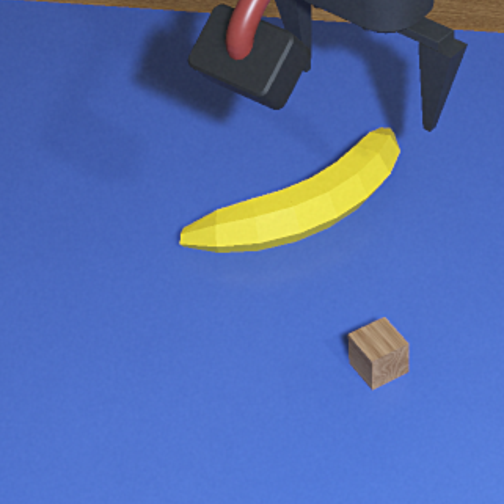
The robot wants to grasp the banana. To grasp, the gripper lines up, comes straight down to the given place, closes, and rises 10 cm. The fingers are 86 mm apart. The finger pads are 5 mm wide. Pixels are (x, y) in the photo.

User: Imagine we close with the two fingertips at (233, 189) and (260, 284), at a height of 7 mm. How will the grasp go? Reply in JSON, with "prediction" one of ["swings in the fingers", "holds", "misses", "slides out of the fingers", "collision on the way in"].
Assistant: {"prediction": "holds"}
